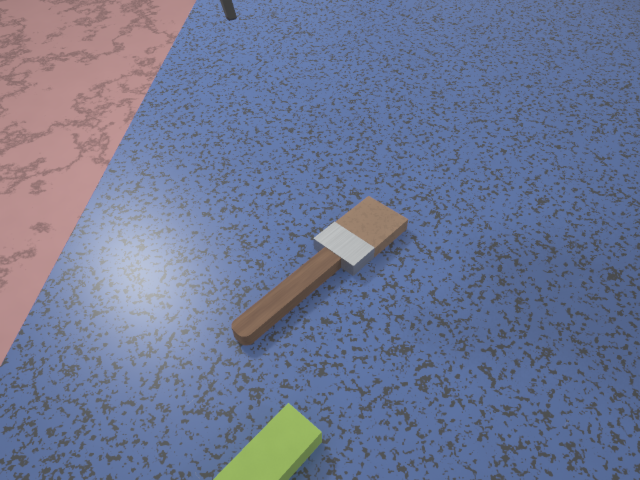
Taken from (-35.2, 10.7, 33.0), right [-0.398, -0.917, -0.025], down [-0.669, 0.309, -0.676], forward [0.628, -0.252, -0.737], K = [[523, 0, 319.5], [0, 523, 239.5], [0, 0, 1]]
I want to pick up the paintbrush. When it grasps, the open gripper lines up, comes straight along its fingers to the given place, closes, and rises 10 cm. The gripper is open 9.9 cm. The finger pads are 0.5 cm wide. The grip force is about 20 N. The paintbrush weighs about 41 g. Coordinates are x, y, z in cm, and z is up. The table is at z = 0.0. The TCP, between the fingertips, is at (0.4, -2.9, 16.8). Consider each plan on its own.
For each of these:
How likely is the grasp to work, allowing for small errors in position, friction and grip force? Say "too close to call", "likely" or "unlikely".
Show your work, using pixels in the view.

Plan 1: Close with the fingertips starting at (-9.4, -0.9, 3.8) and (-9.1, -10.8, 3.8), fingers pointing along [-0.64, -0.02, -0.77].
Open fingertips: (333, 226) and (440, 188)
Their height above the table: 3.8 cm
Way in: clear.
Between the pads: nothing. They close 3.0 cm short of it.
Answer: unlikely

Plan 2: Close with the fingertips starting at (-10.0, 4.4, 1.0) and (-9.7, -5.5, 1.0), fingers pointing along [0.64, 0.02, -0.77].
Open fingertips: (275, 275) and (385, 234)
Their height above the table: 1.0 cm
Way in: a finger hits the paintbrush at (387, 236).
Answer: unlikely
